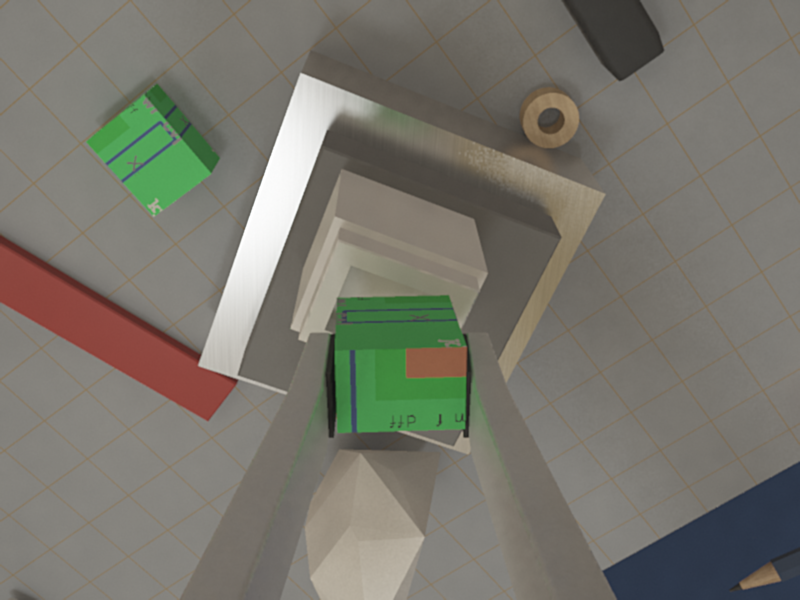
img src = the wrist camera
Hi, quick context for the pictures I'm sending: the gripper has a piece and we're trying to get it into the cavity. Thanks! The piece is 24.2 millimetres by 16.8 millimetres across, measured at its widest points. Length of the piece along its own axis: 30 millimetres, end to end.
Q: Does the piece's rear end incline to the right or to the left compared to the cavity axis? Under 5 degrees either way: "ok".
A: ok
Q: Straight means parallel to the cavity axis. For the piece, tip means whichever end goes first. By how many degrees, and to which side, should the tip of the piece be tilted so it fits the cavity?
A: 2° to the right
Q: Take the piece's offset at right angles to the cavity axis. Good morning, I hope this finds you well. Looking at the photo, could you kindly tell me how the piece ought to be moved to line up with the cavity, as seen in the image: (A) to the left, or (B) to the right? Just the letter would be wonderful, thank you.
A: A
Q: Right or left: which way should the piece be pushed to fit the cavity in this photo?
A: It should be pushed to the left.
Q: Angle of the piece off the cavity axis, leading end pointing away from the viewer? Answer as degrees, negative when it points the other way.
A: 7
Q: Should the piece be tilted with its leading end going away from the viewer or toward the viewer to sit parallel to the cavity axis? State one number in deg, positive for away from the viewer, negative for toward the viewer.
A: -7
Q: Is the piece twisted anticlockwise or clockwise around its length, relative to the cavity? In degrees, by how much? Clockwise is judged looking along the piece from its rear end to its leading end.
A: 22 degrees anticlockwise
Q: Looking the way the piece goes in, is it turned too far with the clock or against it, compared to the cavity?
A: Against it
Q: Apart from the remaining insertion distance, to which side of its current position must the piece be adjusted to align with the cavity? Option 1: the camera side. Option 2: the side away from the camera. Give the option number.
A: 2
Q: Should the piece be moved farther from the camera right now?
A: Yes
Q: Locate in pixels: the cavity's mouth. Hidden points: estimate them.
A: [388, 316]
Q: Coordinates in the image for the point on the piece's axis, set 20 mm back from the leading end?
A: [398, 368]
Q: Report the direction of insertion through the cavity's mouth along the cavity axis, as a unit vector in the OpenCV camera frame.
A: [-0.02, -0.43, 0.90]
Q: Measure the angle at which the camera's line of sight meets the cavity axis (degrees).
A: 27
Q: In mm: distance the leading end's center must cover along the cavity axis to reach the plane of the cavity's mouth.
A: 12.9 mm
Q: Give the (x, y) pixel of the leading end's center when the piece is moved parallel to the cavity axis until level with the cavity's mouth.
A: [392, 306]
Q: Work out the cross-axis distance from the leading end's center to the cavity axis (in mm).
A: 2.7
